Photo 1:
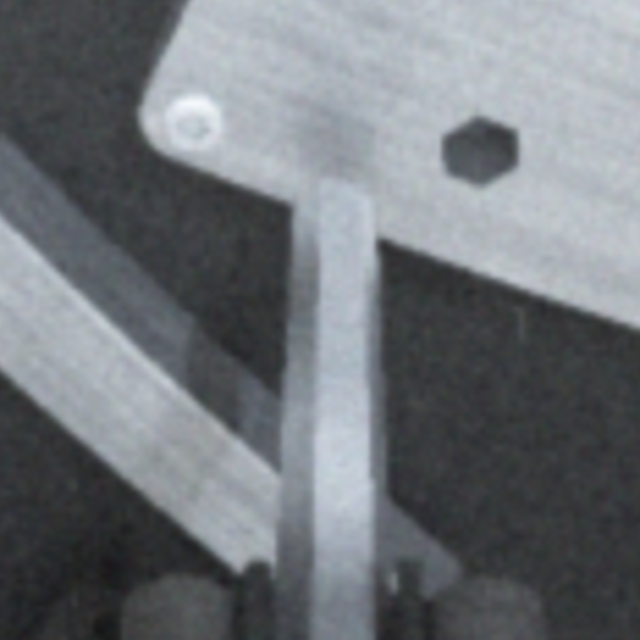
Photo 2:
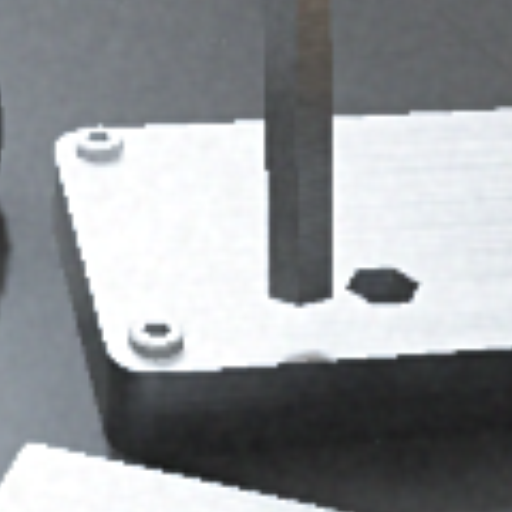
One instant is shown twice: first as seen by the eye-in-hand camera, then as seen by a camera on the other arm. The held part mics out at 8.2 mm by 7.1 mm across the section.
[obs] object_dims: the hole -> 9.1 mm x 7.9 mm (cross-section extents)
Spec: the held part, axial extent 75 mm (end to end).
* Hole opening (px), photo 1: (480, 152)
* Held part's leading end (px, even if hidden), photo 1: (334, 209)
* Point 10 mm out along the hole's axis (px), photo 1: (488, 208)
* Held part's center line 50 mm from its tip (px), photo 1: (333, 533)
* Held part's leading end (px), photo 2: (300, 292)
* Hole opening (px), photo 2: (383, 286)
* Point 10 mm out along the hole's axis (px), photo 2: (390, 212)
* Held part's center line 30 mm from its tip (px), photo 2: (298, 39)
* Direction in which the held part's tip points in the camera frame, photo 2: [0.02, 0.92, 0.39]
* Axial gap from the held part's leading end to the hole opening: 6 mm
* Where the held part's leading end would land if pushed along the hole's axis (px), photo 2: (297, 336)
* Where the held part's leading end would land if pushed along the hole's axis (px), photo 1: (334, 177)
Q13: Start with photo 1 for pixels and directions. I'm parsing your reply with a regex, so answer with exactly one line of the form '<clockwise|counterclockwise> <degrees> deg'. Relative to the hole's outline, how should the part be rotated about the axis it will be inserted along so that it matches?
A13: clockwise 14 deg
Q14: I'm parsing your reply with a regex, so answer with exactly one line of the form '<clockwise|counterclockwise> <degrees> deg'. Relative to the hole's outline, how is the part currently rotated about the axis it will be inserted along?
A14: counterclockwise 14 deg
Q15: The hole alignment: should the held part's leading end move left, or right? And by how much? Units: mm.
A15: Right, 15 mm
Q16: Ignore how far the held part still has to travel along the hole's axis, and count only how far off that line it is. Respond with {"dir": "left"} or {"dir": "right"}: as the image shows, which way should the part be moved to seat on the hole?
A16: {"dir": "right"}
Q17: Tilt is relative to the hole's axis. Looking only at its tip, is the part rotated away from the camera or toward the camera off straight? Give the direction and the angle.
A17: Away from the camera, 7°
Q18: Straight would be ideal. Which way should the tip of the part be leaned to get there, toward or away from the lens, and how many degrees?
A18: Toward the lens, 7°
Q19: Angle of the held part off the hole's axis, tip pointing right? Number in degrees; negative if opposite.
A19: -1
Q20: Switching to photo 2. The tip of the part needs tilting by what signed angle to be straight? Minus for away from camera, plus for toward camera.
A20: -5°
